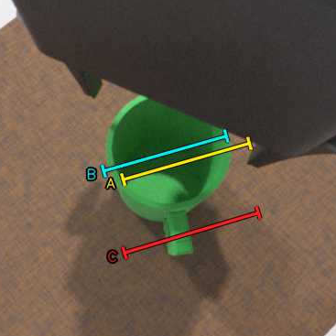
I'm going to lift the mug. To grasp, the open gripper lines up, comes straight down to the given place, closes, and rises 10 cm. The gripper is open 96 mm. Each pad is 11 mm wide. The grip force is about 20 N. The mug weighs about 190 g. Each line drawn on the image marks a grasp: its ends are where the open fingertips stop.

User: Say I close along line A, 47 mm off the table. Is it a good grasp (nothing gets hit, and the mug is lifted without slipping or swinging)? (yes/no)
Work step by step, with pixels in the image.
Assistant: Open fingertips: (123, 179) and (249, 143)
Way in: a finger hits the mug at (117, 170).
Answer: no
